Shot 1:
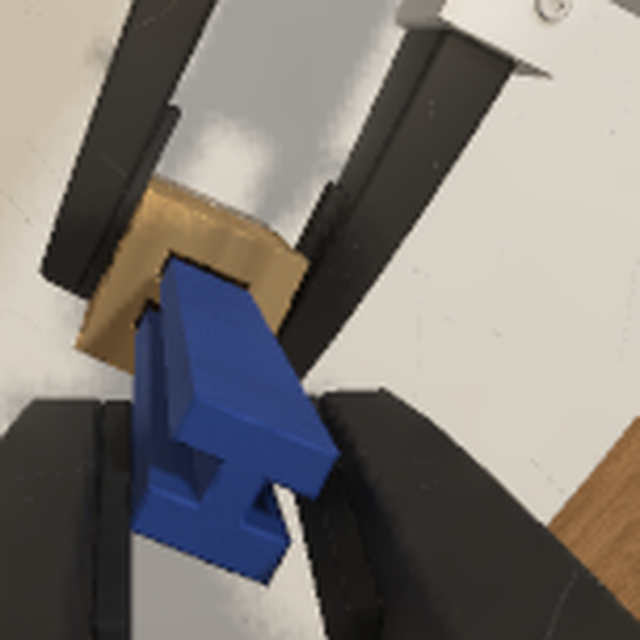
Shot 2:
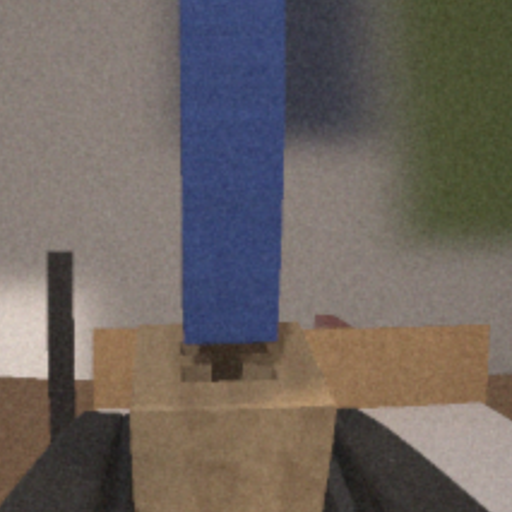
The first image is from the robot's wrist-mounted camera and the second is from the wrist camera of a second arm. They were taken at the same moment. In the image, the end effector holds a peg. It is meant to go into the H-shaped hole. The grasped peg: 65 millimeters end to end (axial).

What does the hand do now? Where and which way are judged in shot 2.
It's lined up and straight, so slide it straight in.
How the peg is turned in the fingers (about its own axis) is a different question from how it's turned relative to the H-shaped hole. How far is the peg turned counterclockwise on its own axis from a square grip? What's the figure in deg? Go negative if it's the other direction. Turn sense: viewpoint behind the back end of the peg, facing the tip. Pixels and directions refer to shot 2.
-26
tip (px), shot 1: (193, 313)
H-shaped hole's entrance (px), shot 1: (191, 307)
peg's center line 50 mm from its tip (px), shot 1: (219, 431)
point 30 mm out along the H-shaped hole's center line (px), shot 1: (203, 358)
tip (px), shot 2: (226, 326)
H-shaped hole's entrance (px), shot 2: (226, 358)
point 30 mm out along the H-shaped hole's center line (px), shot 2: (230, 107)
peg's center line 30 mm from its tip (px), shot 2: (228, 67)
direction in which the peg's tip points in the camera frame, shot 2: [0.01, 0.96, 0.27]
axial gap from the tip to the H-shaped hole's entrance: 4.3 mm
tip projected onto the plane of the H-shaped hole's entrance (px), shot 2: (226, 358)
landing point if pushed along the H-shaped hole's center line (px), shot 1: (191, 307)
